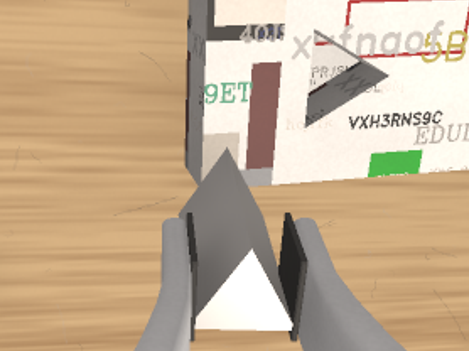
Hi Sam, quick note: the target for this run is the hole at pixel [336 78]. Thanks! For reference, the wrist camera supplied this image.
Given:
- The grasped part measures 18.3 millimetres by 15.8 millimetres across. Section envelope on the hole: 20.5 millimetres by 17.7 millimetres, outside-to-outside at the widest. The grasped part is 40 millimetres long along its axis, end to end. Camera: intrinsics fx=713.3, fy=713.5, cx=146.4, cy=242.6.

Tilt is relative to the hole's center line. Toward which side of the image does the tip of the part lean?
Right
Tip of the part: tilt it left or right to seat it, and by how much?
Left by 11°
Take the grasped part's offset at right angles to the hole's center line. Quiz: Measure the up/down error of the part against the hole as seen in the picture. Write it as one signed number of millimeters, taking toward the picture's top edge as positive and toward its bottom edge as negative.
-23 mm
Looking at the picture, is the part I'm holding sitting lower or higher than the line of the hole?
lower
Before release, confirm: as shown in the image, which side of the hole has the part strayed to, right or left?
Left
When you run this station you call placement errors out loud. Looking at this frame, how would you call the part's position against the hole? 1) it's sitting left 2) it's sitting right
1
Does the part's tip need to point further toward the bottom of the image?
Yes
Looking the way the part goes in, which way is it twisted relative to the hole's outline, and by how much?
Clockwise, 32°
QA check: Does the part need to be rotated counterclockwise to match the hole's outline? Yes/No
Yes
